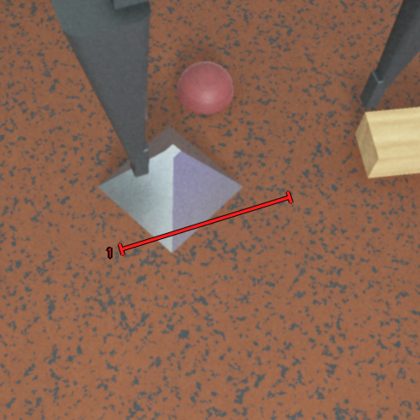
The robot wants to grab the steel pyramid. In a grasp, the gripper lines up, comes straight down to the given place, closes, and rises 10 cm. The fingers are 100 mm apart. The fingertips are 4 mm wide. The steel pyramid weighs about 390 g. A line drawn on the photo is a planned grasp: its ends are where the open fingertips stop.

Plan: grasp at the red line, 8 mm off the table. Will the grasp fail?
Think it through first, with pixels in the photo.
Open fingertips: [121, 249] and [289, 197]
Way in: clear.
The fingers overlap it by 2 mm from their tips.
They meet a corner or a slope.
That's too steep for friction to hold.
Answer: Yes.
